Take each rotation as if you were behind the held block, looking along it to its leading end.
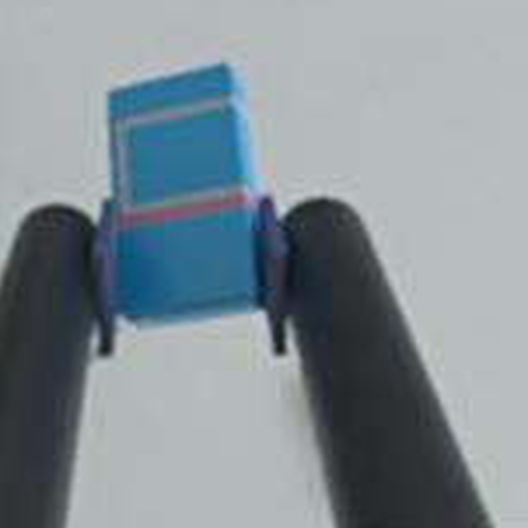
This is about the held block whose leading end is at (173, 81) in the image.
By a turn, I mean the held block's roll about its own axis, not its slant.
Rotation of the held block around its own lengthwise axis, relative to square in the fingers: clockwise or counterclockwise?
counterclockwise
